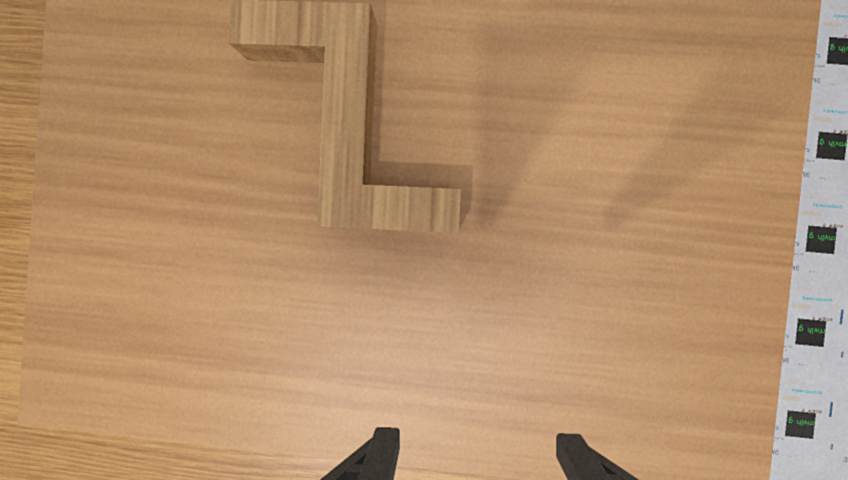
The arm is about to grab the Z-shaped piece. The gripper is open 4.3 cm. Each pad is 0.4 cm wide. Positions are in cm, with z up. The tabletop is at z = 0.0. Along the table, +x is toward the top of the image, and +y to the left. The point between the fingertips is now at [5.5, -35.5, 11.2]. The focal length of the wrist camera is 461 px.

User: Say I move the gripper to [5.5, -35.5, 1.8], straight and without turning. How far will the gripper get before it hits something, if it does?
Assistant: All the way

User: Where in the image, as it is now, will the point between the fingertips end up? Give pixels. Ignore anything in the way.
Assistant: [463, 353]

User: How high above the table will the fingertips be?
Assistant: 1.8 cm

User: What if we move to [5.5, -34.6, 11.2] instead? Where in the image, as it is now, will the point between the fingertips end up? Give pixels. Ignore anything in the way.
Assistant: [441, 441]

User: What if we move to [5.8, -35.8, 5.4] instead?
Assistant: [474, 368]

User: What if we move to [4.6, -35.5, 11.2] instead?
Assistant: [477, 473]
